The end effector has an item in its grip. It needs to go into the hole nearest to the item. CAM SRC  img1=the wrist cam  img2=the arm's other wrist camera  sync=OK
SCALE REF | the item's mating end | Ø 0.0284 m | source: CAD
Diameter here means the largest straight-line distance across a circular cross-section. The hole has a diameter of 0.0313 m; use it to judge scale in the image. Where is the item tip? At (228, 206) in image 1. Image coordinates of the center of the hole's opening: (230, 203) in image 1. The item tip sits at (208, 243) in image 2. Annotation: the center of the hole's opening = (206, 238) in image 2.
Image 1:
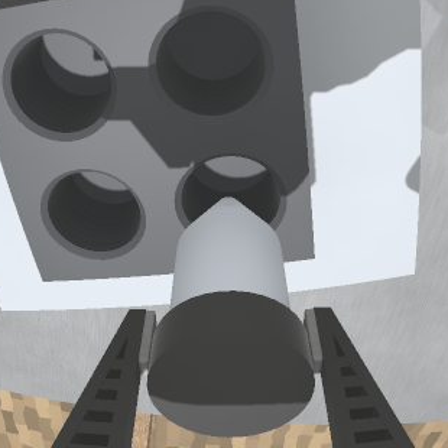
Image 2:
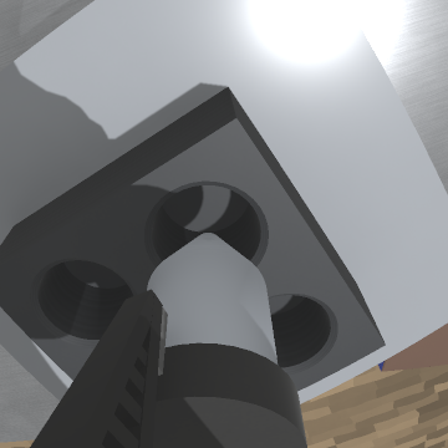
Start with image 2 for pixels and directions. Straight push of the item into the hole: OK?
Yes. It's lined up and straight, so slide it straight in.
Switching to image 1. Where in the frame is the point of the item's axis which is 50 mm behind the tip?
(229, 315)
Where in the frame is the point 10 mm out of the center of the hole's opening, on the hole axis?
(231, 221)
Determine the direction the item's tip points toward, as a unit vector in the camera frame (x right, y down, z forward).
[-0.01, -0.35, 0.94]
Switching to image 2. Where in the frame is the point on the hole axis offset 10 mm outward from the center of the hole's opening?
(207, 256)
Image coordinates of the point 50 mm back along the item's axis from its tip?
(205, 368)
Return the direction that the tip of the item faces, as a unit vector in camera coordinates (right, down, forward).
[0.03, -0.27, 0.96]
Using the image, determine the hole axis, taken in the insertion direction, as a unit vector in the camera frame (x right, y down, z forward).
[0.00, -0.26, 0.97]
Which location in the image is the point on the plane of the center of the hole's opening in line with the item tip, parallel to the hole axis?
(208, 240)
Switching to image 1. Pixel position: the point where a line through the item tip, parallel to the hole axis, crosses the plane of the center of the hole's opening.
(228, 203)
